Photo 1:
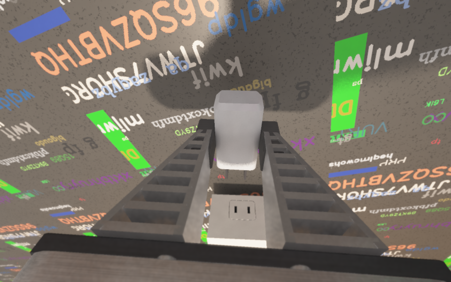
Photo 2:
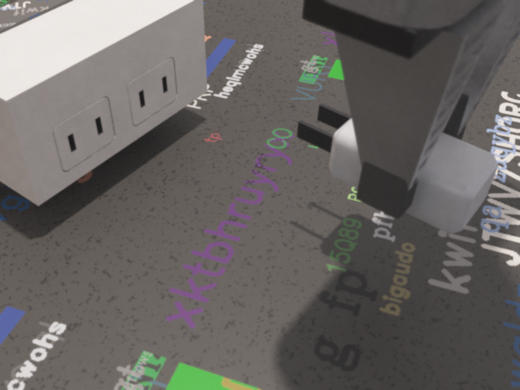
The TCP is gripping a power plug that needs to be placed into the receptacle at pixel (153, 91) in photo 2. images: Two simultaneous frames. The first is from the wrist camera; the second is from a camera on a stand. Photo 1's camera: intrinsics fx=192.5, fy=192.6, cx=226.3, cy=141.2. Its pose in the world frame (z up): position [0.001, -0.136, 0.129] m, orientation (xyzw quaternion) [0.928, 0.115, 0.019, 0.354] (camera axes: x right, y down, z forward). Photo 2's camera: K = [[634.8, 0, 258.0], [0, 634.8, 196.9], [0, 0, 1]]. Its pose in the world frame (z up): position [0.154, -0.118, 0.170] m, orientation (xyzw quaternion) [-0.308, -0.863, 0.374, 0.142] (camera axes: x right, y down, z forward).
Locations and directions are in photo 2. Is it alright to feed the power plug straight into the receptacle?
Not yet. Shift the power plug 13.9 mm toward the bottom of the picture and 1.9 mm to the far side. Then slide it straight in.
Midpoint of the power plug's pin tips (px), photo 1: [235, 176]
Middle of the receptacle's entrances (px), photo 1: [242, 209]
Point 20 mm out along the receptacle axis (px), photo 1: [243, 198]
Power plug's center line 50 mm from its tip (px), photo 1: [238, 116]
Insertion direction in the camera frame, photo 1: [0.00, 0.75, 0.66]
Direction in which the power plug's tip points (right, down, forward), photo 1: [0.00, 0.76, 0.65]
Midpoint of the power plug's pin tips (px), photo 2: [308, 119]
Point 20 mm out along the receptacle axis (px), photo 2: [192, 110]
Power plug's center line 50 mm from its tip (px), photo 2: [444, 181]
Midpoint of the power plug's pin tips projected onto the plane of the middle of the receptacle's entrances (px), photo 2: [165, 57]
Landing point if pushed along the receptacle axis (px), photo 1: [233, 220]
